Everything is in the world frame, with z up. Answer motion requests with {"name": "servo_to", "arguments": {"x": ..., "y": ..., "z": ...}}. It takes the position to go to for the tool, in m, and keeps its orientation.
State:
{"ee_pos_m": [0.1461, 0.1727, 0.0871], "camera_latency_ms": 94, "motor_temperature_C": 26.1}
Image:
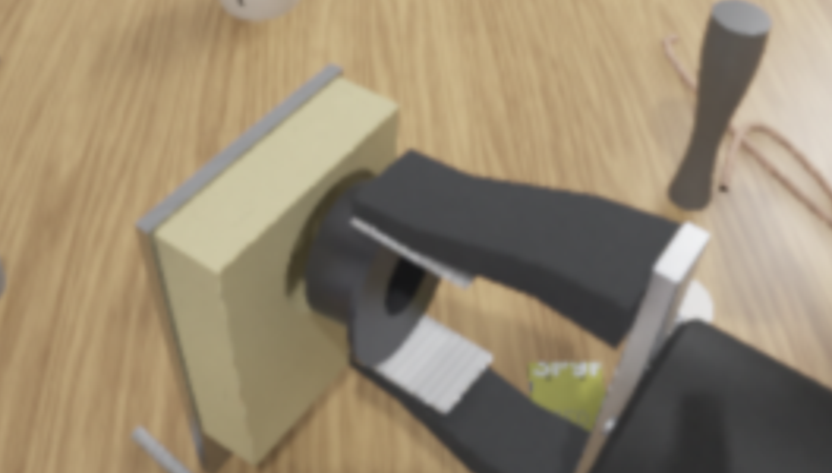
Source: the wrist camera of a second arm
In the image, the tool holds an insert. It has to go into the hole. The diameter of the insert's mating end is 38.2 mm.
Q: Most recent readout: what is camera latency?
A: 94 ms
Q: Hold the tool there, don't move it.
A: {"name": "servo_to", "arguments": {"x": 0.1461, "y": 0.1727, "z": 0.0871}}
